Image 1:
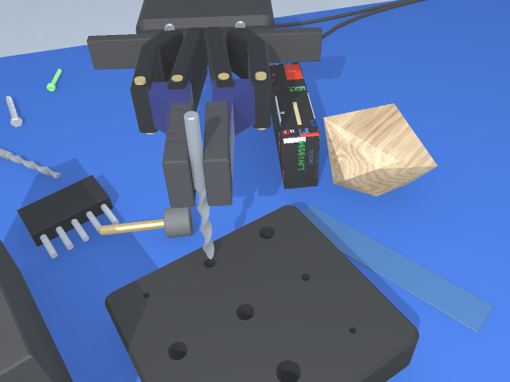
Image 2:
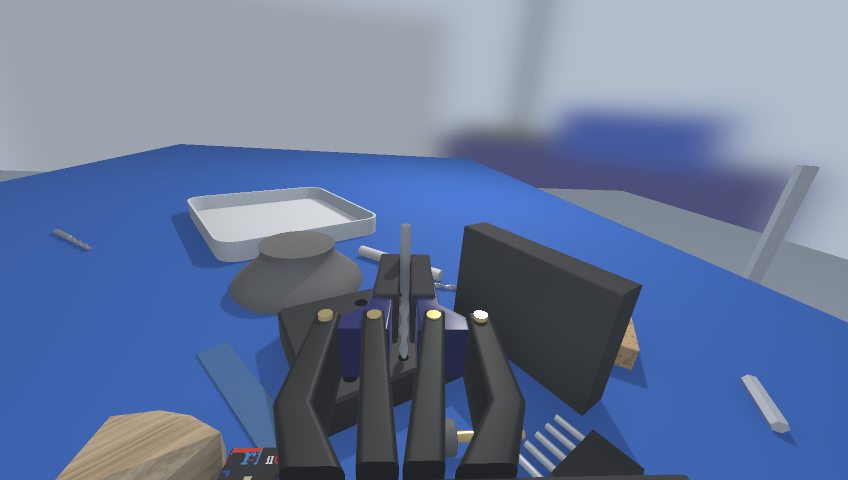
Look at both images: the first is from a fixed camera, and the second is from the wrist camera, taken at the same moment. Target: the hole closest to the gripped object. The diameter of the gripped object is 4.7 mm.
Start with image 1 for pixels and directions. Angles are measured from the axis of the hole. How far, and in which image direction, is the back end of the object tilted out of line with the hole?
2° to the right
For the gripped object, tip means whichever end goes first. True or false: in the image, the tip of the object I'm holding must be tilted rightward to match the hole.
True
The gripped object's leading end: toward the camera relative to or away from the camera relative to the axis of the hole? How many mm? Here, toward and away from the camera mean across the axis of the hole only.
Away, 2 mm
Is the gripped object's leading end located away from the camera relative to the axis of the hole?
Yes
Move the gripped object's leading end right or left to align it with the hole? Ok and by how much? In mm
0 mm
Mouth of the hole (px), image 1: [209, 262]
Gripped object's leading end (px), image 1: [209, 255]
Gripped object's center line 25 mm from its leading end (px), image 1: [204, 213]
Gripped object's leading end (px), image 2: [403, 355]
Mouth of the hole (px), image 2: [403, 357]
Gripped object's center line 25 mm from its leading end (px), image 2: [404, 314]
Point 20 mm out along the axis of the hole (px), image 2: [405, 325]
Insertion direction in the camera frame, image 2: [-0.08, 0.93, 0.36]
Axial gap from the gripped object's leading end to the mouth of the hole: 3 mm
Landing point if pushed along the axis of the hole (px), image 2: [402, 359]
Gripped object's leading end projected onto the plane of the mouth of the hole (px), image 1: [210, 259]
